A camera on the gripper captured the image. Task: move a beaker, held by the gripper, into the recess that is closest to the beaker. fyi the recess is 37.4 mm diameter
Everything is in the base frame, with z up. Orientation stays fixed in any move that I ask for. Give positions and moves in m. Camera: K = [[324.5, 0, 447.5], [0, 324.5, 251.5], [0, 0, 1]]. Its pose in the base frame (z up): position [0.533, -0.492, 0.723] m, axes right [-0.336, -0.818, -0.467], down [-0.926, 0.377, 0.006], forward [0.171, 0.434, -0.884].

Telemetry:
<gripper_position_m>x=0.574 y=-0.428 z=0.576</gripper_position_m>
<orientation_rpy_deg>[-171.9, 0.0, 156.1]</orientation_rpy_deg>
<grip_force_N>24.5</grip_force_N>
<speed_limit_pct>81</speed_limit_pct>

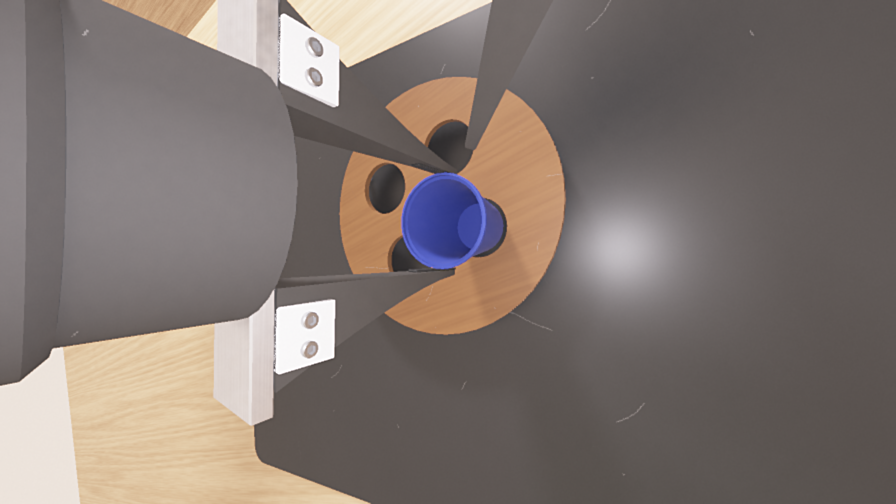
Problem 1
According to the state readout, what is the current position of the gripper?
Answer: x=0.574 y=-0.428 z=0.576

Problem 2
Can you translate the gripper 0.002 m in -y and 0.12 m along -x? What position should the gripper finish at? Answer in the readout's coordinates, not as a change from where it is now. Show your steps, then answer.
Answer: Now at x=0.574 y=-0.428 z=0.576
Move by x=-0.120 y=-0.002 z=0.000
x: 0.574 - 0.120 = 0.454
y: -0.428 - 0.002 = -0.430
z: 0.576 + 0.000 = 0.576
=> x=0.454 y=-0.430 z=0.576

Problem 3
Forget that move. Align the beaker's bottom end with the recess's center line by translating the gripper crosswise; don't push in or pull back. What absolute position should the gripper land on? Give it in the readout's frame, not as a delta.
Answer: x=0.575 y=-0.426 z=0.576
